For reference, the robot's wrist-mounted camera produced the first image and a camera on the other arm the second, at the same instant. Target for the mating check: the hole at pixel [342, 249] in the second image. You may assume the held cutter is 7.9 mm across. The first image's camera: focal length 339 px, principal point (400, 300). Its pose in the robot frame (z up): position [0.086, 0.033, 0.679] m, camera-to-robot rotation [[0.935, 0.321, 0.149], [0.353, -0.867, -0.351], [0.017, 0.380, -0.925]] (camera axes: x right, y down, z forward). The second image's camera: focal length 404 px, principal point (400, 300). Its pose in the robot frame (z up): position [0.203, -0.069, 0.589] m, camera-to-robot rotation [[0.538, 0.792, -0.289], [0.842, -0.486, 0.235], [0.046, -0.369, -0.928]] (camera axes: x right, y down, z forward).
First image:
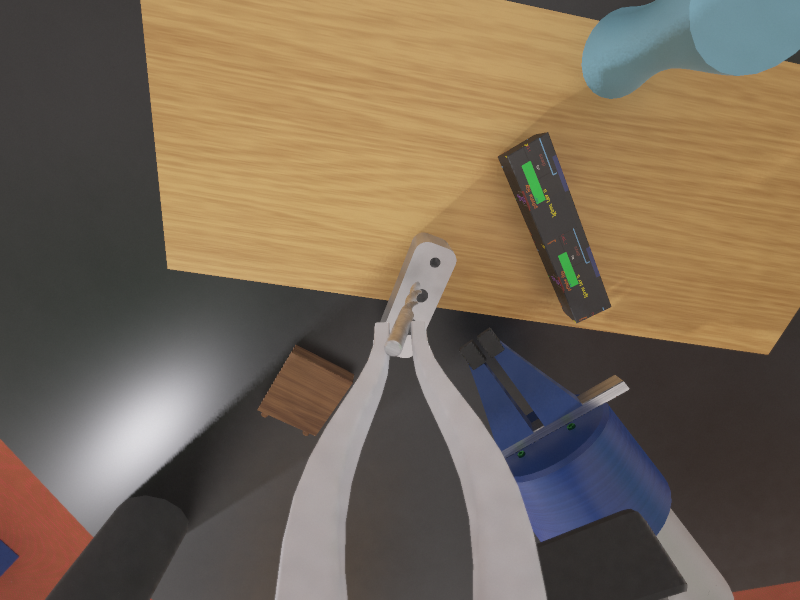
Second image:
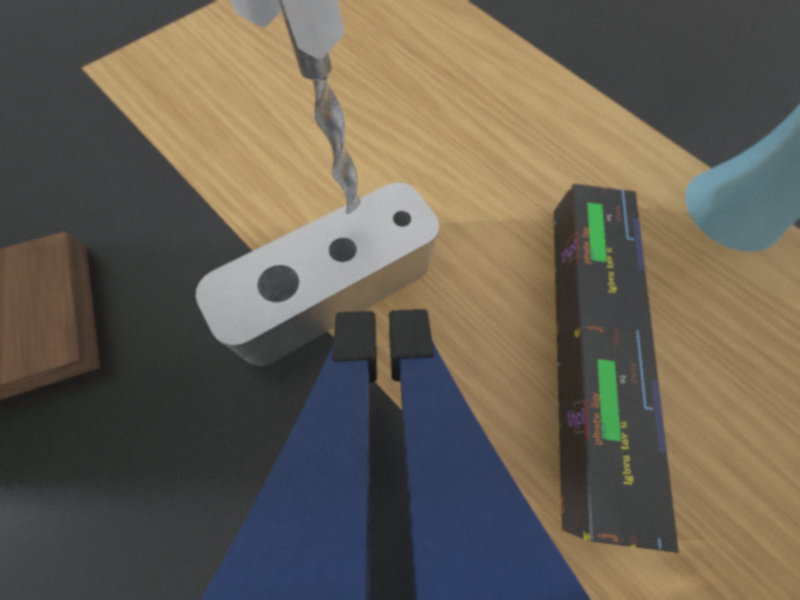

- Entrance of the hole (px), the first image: (420, 295)
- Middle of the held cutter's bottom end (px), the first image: (417, 286)
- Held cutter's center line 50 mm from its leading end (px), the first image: (405, 316)
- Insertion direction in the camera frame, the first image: [-0.02, -0.38, 0.92]
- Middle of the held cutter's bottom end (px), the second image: (353, 206)
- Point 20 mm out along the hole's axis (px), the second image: (337, 219)
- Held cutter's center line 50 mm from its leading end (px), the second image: (314, 62)
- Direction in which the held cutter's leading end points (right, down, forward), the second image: [0.09, 0.49, 0.86]
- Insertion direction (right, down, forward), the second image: [-0.05, 0.37, 0.93]
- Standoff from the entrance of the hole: 11.8 mm
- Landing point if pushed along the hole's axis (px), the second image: (355, 224)
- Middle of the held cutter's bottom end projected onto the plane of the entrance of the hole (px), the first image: (416, 281)
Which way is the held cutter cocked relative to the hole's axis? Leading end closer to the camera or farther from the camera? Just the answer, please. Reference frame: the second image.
Closer
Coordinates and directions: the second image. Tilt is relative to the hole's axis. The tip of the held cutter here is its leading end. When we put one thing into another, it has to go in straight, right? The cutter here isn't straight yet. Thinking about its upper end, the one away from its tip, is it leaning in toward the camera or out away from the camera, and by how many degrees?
Out away from the camera, 9.2 degrees.
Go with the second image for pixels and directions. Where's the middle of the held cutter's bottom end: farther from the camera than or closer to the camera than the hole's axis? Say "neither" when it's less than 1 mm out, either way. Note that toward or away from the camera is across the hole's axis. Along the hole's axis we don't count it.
Farther
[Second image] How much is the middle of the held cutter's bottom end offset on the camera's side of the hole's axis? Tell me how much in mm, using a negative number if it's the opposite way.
-9.9
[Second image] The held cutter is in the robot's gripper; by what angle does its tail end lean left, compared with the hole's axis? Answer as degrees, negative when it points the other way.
+6.2
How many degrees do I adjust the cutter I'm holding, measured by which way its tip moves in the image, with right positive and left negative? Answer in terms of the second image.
-6.2°
